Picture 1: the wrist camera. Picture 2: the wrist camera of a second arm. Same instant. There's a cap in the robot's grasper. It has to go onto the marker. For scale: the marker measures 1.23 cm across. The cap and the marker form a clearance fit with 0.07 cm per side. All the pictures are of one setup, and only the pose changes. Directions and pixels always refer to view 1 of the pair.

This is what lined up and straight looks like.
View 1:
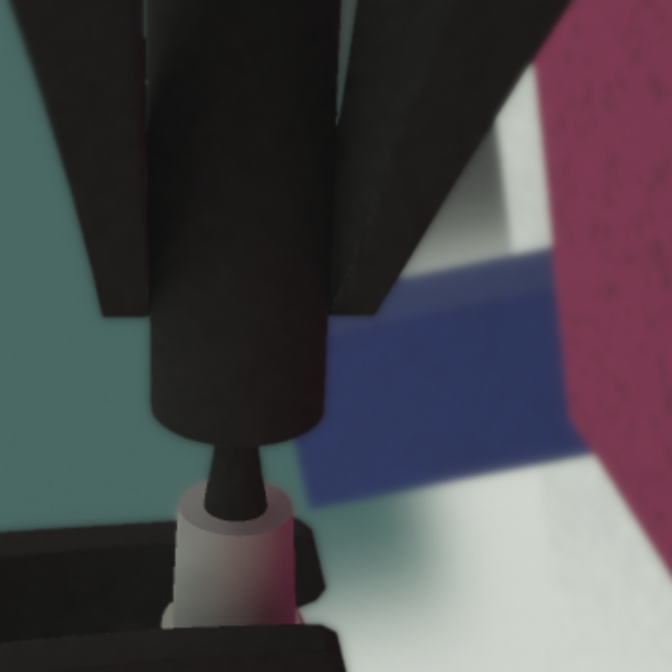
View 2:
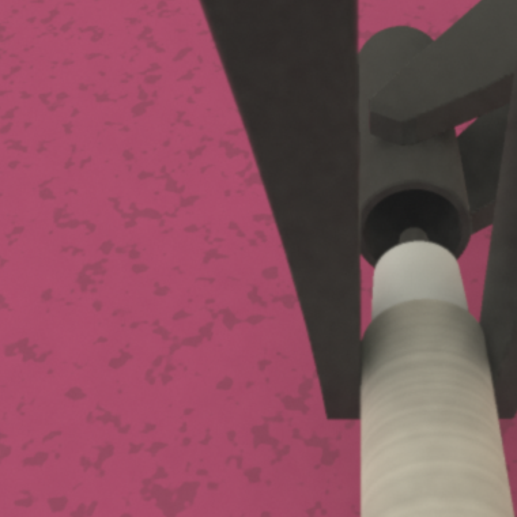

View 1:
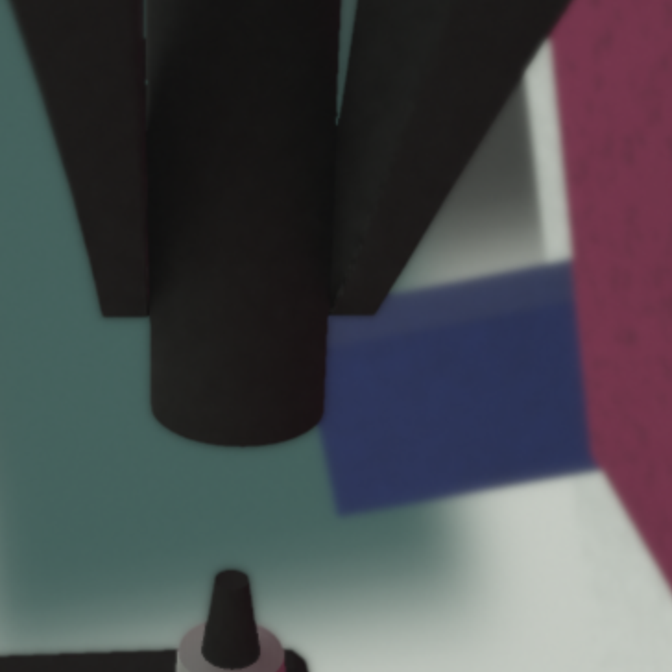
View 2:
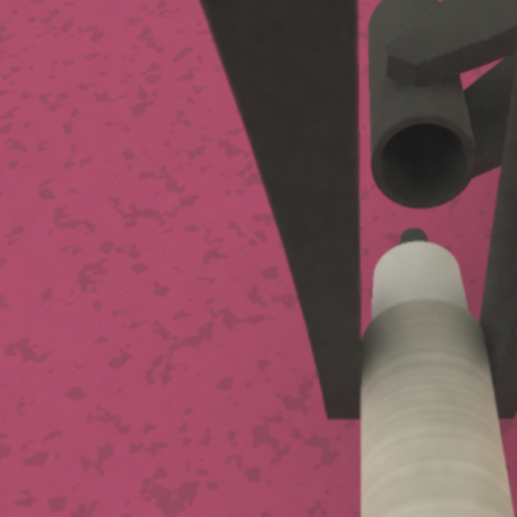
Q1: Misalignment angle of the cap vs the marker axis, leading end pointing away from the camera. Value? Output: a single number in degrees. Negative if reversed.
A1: 0

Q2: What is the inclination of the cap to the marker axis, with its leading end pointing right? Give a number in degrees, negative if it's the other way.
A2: 0

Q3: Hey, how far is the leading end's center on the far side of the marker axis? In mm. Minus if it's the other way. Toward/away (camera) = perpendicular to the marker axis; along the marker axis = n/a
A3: -2.5

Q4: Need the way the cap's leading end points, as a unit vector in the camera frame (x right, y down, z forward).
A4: [0.01, 0.95, 0.32]

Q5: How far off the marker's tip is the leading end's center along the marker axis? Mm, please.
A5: 20.1 mm

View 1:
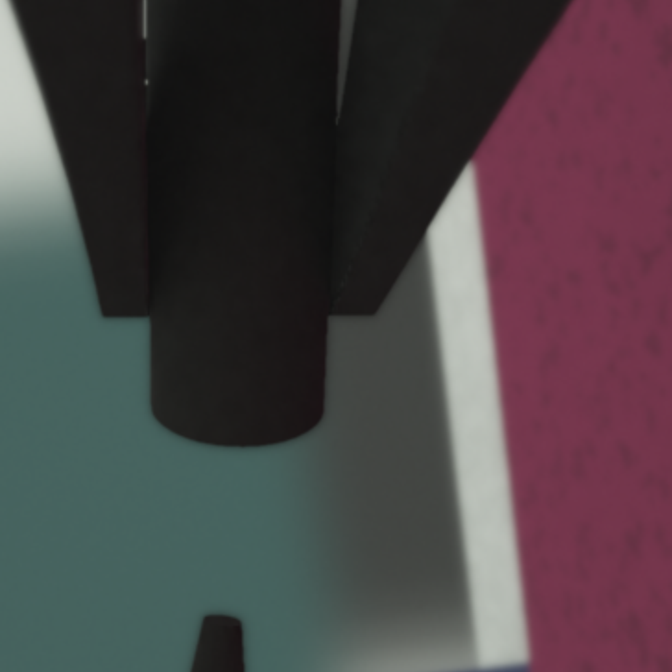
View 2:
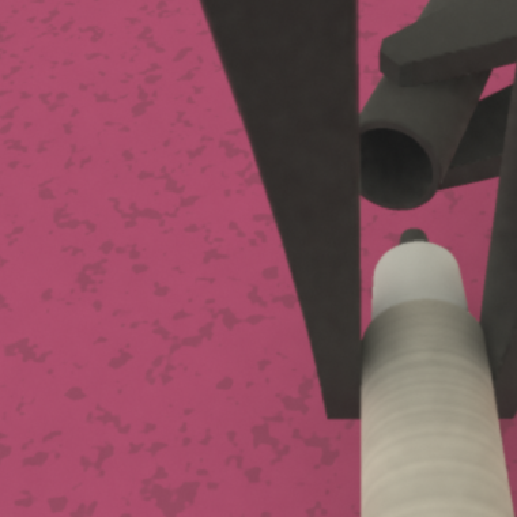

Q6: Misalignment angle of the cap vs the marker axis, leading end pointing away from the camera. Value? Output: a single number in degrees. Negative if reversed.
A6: 20

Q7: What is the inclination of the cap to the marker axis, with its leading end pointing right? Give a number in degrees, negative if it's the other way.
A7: 4

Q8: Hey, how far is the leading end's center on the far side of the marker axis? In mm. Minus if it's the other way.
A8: 2.7

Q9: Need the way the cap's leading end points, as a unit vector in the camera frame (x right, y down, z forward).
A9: [0.01, 0.95, 0.32]

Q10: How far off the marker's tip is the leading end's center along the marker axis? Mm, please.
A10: 18.8 mm

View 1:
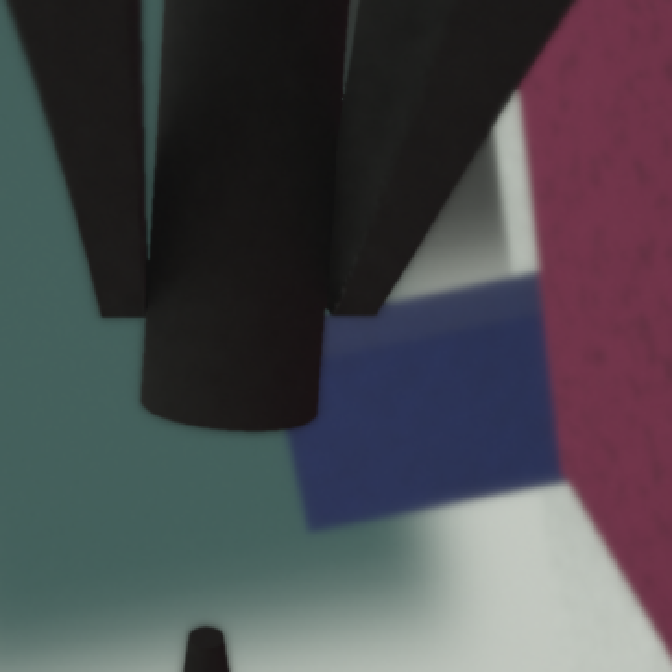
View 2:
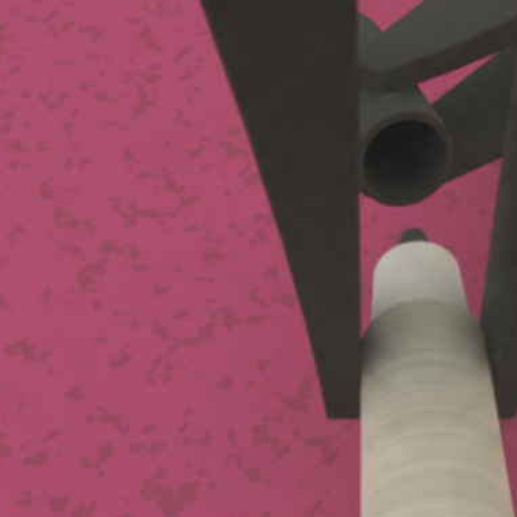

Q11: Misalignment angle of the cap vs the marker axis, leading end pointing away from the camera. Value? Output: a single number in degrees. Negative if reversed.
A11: -11

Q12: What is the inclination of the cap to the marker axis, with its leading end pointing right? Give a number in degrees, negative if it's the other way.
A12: -3

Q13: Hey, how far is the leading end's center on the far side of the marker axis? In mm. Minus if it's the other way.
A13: 0.2

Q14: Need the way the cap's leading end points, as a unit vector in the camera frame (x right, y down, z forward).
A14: [-0.06, 0.99, 0.12]

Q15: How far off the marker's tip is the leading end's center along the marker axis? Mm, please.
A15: 24.2 mm
